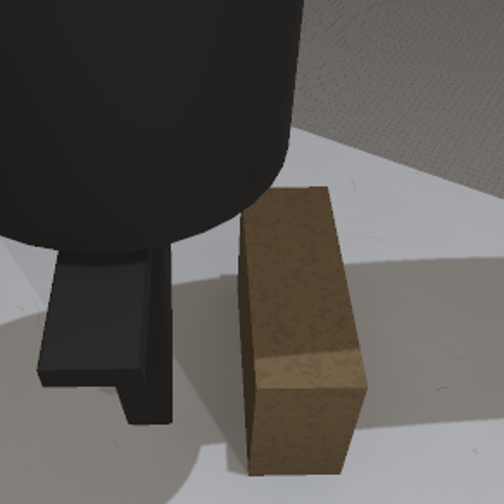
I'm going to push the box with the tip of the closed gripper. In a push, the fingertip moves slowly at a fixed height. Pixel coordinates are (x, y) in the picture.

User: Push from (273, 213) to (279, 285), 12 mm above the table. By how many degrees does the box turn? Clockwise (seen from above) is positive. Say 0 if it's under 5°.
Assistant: 0
